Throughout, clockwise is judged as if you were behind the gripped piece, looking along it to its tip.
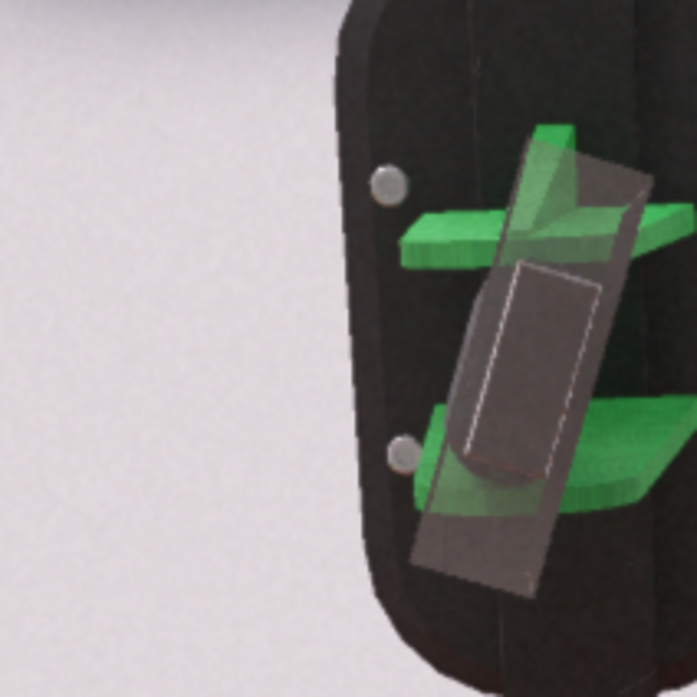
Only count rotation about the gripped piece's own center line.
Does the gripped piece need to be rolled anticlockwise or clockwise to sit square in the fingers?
Clockwise
